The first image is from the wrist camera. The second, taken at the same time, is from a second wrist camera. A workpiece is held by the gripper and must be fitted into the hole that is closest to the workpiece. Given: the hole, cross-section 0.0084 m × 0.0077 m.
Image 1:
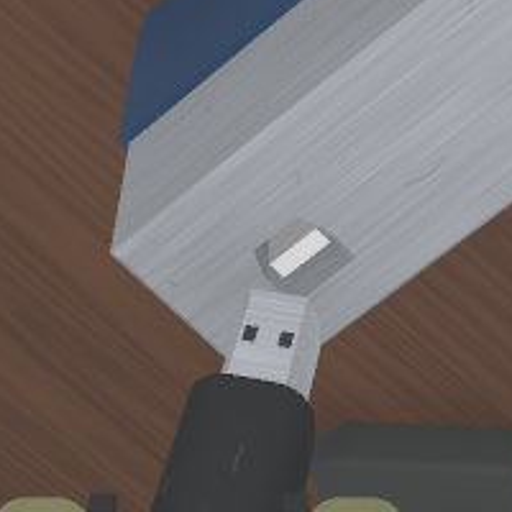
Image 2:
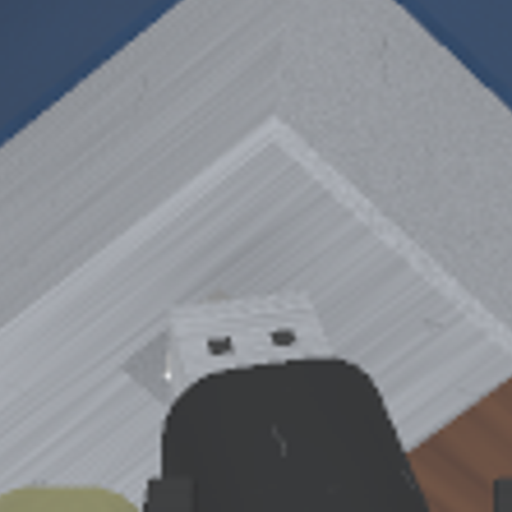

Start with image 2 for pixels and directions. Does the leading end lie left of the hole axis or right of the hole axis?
right

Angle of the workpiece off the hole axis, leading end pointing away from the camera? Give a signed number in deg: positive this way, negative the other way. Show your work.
Leading end at [238, 357]
10 mm back along its center line: [266, 443]
If it were straight, that would be at [224, 485]
The difference has a component of 38.5 px towards the camera
At about 14.94 px/mm, that's 38.5 / 14.94 = 2.6 mm
Its tail end leans asin(2.6 / 10) = 15° that way, so its leading end points away from the camera
=> 15

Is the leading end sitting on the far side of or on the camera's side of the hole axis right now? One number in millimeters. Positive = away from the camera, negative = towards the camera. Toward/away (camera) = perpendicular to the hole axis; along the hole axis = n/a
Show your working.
Image 2: leading end at [238, 357], hole at [213, 366]
Image 1: leading end at [281, 316], hole at [300, 257]
Let g be the gap along the axis, d the offset away from image 2's camera, and s the offset to the right in image 2
s ≈ 1.4 mm
In image 2 it looks -0.6 mm out along the axis: 0.65 g + 0.76 d - 0.01 s = -0.6
In image 1 it looks 5.6 mm out along the axis: 0.56 g - 0.82 d - 0.16 s = 5.6
Solving: g = 4.1 mm, d = -4.3 mm
=> -4.3

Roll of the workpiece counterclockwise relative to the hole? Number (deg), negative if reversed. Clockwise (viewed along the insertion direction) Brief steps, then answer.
Across its leading end, its midline runs from [169, 367] to [307, 348]
Matched to the hole, that would run from [189, 409] to [288, 306]
So it's rolled about 42° clockwise
=> -42

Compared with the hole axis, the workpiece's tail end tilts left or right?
right
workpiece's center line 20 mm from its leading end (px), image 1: [232, 491]
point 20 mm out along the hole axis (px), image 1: [307, 387]
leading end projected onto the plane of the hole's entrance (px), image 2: [244, 309]
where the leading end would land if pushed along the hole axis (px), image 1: [280, 291]

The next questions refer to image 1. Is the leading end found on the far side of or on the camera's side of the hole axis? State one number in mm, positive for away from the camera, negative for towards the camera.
4.0
